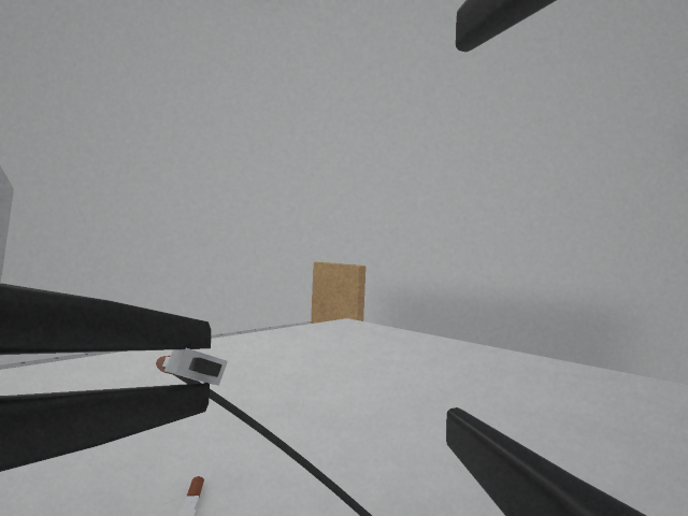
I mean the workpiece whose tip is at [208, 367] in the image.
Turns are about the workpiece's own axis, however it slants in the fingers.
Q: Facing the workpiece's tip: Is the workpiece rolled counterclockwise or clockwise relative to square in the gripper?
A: clockwise
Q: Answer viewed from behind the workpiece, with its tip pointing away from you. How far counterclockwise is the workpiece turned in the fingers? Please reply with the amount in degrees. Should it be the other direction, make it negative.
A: 19
